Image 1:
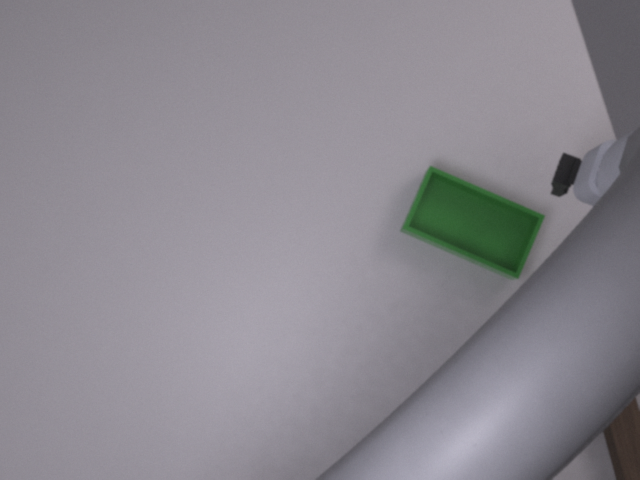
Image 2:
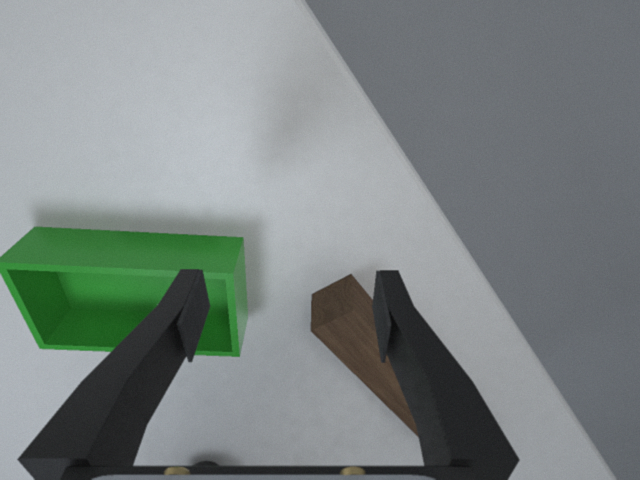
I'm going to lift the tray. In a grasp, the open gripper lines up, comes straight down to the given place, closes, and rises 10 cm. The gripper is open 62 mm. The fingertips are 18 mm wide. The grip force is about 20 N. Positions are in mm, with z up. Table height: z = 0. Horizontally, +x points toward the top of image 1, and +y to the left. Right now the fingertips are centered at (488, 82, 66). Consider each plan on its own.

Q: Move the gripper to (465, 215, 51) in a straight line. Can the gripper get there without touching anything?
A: Yes

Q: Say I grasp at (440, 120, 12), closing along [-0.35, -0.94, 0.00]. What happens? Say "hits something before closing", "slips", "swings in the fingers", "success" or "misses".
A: hits something before closing

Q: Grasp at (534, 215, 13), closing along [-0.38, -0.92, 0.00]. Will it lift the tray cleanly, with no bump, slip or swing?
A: No

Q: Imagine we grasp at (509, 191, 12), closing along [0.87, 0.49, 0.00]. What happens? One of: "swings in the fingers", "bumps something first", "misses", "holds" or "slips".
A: holds

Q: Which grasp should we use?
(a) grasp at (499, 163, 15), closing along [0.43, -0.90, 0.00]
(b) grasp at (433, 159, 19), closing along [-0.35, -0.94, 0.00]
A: (a)

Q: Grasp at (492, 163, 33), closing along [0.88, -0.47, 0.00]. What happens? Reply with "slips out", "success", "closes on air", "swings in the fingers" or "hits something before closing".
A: closes on air

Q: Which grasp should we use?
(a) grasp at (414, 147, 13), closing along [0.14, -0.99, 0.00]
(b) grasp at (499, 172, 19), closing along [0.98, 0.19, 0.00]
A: (b)

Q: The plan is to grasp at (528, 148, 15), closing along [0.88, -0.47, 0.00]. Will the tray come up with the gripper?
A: No.
